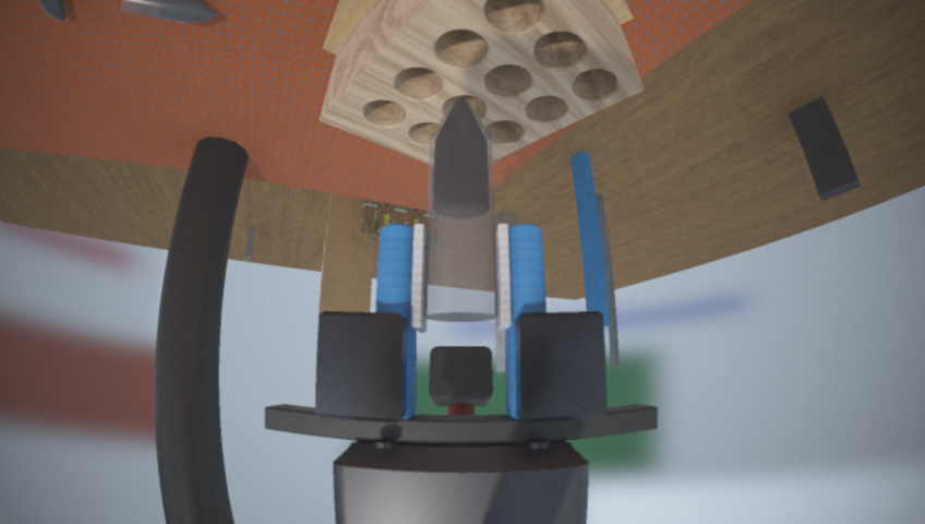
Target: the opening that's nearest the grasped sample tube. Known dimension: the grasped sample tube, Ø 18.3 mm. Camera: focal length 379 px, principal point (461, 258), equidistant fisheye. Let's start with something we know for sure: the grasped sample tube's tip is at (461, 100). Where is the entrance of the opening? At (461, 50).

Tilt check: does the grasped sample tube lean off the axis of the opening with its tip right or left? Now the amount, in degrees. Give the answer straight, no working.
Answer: 0°
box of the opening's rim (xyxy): [434, 30, 487, 68]
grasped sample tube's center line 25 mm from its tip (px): (461, 166)
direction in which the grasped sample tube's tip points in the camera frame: [0.00, -0.96, 0.29]
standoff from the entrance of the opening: 24 mm
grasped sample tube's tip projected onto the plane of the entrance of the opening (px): (461, 50)
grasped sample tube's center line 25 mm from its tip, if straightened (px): (461, 166)
